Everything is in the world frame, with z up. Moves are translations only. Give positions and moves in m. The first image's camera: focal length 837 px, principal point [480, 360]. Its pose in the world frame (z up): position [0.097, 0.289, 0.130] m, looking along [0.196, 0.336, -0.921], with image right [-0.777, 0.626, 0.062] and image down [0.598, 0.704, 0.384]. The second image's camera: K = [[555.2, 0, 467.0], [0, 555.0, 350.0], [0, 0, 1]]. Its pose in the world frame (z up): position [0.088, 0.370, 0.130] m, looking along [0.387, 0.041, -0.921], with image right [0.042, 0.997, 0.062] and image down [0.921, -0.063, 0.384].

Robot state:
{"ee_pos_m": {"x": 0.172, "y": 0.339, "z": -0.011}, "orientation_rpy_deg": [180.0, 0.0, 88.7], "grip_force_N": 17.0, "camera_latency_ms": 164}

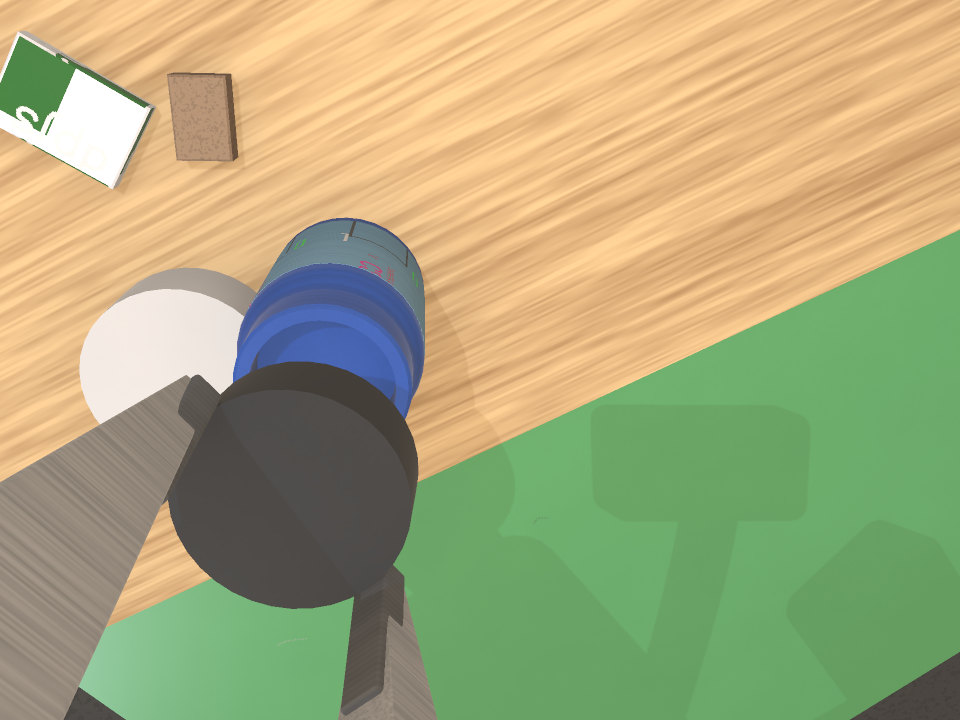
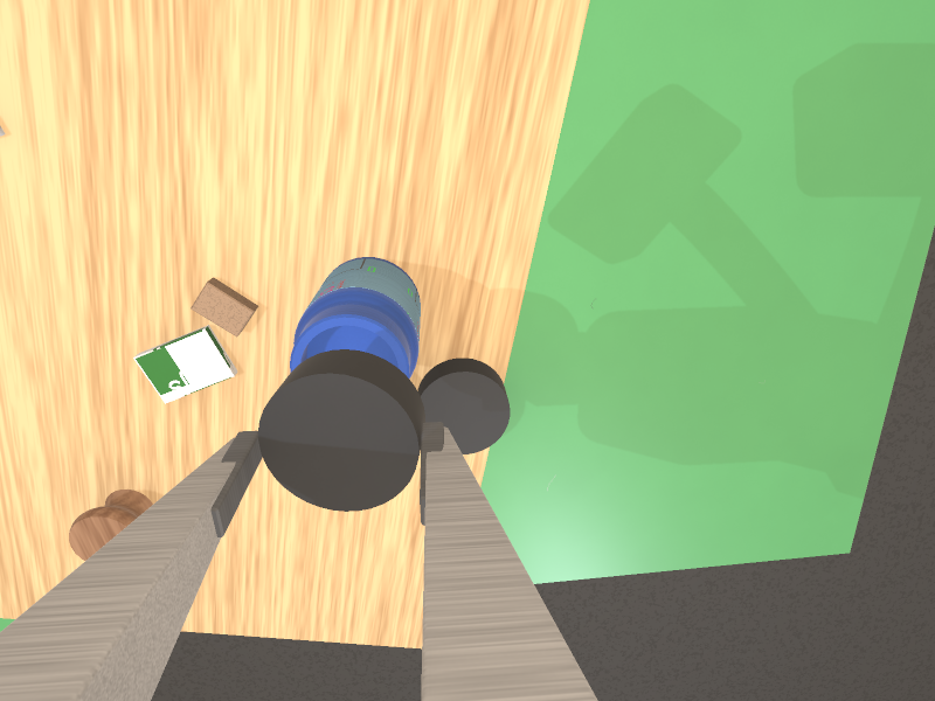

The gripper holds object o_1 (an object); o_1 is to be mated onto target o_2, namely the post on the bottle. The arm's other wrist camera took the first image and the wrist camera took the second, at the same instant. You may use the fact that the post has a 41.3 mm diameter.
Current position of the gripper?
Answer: {"x": 0.172, "y": 0.339, "z": -0.011}
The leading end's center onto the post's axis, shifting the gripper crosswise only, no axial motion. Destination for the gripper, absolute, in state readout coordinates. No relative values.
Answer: {"x": 0.168, "y": 0.335, "z": -0.011}
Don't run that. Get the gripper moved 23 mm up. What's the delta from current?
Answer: {"x": 0.000, "y": 0.000, "z": 0.023}
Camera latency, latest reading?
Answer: 164 ms
